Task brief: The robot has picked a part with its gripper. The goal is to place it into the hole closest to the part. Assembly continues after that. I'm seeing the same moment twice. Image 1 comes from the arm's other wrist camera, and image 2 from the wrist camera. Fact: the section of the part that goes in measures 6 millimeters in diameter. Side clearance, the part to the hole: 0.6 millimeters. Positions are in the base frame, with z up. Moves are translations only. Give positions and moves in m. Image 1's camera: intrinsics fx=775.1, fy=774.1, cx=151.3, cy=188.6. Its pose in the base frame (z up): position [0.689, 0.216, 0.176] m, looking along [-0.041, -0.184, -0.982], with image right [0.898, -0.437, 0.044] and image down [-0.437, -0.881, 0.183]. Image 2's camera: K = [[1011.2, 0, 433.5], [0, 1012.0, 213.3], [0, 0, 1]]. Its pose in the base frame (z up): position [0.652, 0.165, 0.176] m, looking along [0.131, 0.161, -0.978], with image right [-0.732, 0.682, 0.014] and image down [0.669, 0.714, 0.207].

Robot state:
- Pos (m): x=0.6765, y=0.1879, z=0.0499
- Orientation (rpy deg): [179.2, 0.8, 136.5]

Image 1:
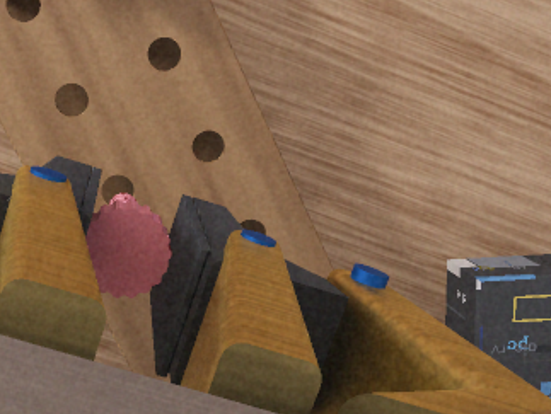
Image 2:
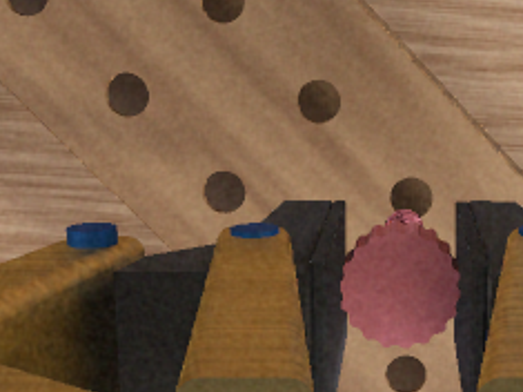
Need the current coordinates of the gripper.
x=0.6765, y=0.1879, z=0.0499
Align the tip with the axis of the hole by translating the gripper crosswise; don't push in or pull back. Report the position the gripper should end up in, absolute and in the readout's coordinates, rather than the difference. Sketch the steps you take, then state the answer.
Now at x=0.6765, y=0.1879, z=0.0499
Move by x=-0.0012, y=0.0001, z=0.0000
x: 0.6765 - 0.0012 = 0.6753
y: 0.1879 + 0.0001 = 0.1880
z: 0.0499 + 0.0000 = 0.0499
Answer: x=0.6753, y=0.1880, z=0.0499
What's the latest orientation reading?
[179.2, 0.8, 136.5]
